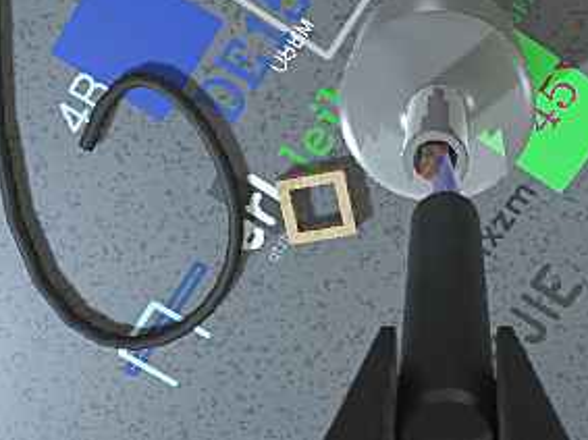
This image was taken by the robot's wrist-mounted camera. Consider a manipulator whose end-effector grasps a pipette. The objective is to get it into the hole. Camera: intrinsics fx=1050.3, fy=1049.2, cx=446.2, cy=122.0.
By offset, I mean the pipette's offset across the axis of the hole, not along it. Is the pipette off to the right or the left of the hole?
It's off to the right.
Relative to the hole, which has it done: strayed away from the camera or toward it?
toward
